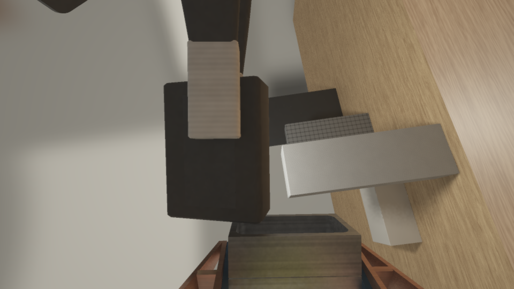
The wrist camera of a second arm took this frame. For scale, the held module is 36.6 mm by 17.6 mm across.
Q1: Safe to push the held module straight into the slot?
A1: No. Tilt the held module's tail end 2 deg further from the camera, pivoting on its leading end. Roll it 15 deg anticlockwise, as seen from its tail end. Move the held module 26 mm to the right and 6 mm nearer to the camera. Then guide it straight in.
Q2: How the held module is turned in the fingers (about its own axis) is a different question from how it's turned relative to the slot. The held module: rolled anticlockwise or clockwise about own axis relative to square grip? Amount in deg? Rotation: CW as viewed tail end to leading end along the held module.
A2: clockwise, 15 deg
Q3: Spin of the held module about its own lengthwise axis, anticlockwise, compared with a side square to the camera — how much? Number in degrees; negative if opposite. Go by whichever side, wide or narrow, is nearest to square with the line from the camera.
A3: -24
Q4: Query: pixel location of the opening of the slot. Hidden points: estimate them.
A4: (289, 223)
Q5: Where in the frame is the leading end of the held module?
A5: (220, 213)
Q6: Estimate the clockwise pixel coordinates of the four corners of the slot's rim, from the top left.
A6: (238, 216), (332, 215), (351, 232), (235, 234)
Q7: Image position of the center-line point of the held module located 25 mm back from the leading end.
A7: (218, 148)
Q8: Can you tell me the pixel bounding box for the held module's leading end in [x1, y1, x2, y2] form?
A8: [167, 204, 268, 224]
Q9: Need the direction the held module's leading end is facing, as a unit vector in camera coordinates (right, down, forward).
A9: [0.02, 1.00, 0.03]
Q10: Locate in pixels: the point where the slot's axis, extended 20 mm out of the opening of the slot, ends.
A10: (288, 168)
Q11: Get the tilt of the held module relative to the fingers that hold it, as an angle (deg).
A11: 2 deg
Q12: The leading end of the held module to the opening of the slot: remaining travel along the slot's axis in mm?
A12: 2 mm
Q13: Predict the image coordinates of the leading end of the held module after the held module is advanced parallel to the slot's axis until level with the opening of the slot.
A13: (220, 219)
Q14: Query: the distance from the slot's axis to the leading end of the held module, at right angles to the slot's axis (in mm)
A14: 26 mm
